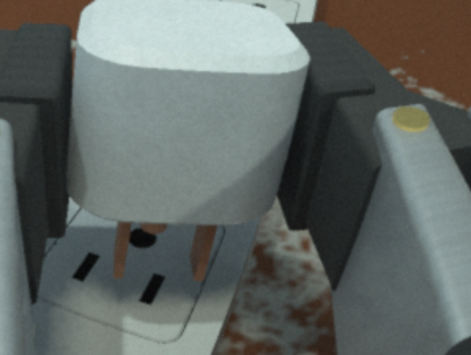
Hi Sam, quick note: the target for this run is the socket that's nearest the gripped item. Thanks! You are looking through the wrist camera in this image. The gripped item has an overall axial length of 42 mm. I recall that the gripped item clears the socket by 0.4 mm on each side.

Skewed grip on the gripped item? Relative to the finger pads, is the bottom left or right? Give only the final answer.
Left

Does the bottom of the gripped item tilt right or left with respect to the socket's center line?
Left

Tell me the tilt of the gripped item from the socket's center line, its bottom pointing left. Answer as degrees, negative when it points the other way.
4

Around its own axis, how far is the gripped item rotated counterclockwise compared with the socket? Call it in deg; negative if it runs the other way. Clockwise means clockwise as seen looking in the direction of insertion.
23

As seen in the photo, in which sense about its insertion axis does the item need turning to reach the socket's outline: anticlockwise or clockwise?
clockwise

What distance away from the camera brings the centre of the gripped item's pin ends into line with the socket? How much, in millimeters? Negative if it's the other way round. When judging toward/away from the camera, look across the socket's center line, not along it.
3.6

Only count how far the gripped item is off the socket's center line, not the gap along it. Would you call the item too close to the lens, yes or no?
Yes

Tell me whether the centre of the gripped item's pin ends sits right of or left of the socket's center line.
Right

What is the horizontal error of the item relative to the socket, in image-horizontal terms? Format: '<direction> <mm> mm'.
right 4.2 mm

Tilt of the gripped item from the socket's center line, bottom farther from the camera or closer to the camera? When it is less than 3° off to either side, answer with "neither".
Closer

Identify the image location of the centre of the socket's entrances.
(130, 258)

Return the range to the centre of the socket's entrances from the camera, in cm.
10.9 cm

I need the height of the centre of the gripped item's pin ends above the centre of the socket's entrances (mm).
7.8 mm

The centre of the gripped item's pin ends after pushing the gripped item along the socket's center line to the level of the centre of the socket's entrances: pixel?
(152, 274)

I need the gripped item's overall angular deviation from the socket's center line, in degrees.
9°
